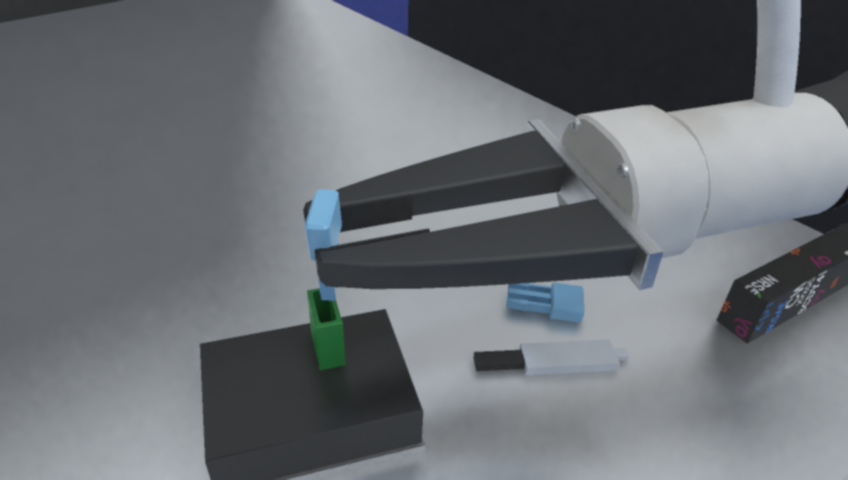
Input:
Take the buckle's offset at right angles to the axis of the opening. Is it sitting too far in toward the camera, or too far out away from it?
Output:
Too far in toward the camera

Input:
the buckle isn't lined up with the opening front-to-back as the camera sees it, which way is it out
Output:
forward, toward the camera

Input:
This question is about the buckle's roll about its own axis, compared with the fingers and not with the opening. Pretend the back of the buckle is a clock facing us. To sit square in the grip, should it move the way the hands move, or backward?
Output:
It should move backward, 21°.

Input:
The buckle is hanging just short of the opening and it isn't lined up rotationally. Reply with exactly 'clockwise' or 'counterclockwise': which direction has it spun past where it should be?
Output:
clockwise

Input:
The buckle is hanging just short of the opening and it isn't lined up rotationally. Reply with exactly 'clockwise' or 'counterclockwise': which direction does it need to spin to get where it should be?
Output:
counterclockwise

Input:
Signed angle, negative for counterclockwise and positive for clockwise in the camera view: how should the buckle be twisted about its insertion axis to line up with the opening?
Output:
-21°

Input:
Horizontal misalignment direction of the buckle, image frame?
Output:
right

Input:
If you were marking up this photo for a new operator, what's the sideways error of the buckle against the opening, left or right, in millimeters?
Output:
Right, 4 mm

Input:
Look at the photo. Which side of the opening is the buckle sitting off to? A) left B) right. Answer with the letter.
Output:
B

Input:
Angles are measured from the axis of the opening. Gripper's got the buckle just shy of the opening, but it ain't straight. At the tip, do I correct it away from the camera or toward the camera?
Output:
Toward

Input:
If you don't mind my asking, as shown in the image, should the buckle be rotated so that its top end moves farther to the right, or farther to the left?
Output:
Its top end should move 2° farther to the right.

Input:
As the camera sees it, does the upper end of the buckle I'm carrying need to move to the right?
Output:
Yes

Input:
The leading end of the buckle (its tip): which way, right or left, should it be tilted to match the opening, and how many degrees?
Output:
Left, 2°
